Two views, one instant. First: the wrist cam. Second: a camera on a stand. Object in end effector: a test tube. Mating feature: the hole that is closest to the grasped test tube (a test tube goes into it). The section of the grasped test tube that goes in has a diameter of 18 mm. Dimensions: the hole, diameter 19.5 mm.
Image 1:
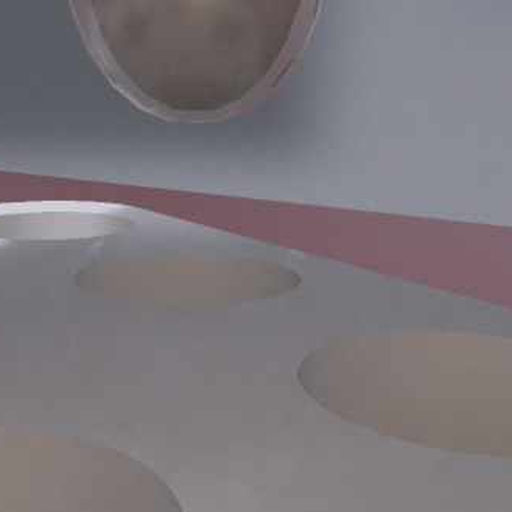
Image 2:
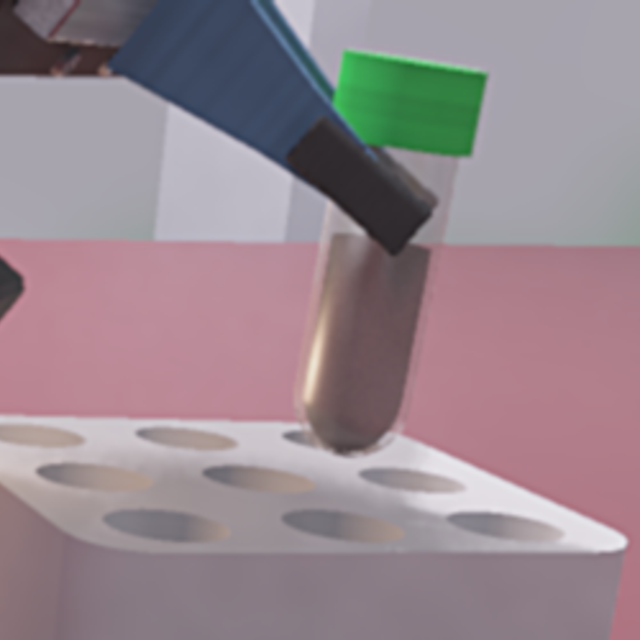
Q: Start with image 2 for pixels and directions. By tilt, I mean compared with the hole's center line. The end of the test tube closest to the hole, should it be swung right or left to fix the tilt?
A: It should be swung right.
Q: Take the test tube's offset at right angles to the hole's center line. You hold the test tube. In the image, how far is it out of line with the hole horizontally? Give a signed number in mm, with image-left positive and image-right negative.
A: +1.6 mm
